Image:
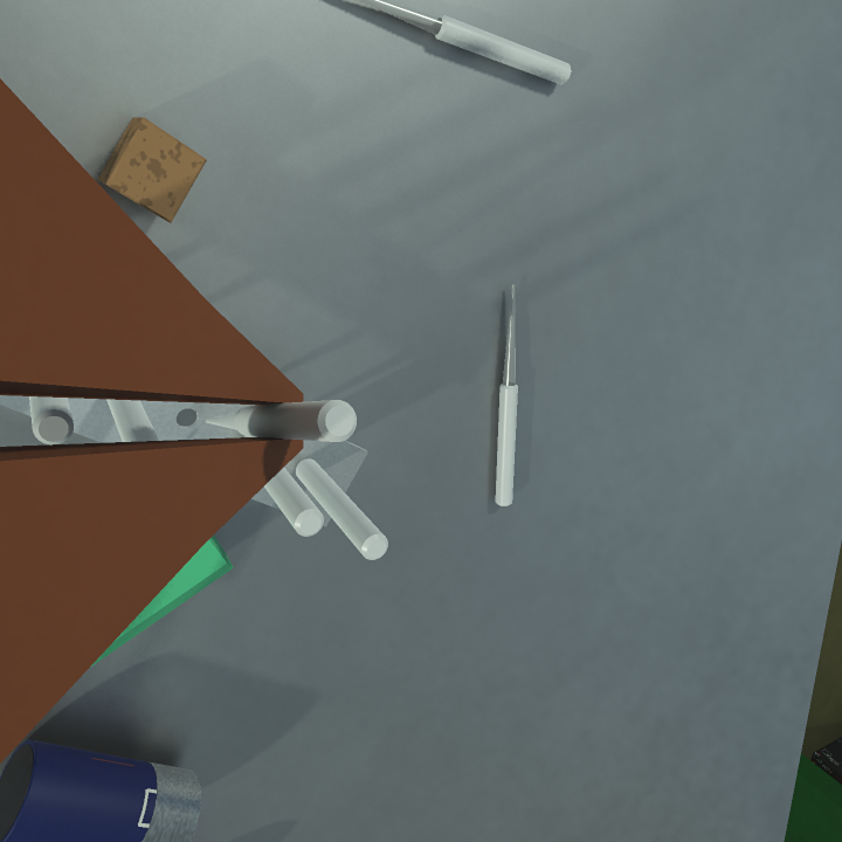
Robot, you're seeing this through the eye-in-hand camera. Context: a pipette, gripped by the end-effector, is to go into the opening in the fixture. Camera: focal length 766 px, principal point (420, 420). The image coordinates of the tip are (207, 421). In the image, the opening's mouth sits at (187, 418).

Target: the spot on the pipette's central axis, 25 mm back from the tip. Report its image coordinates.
(231, 421)
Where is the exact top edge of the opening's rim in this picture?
(186, 408)
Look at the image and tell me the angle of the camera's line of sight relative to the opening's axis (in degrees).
22
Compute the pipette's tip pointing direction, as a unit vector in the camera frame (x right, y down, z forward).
[-0.48, 0.00, 0.87]
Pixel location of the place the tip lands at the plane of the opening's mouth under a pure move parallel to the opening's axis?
(204, 416)
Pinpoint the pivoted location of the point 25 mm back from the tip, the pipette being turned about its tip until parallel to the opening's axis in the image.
(229, 453)
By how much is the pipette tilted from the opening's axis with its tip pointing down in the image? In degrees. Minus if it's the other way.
19
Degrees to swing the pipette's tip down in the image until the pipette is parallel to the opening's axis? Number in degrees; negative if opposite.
-19
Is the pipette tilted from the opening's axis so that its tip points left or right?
Left
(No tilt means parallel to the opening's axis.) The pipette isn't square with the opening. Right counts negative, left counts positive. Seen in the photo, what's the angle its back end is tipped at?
-4°
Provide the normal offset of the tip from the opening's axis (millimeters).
4.5
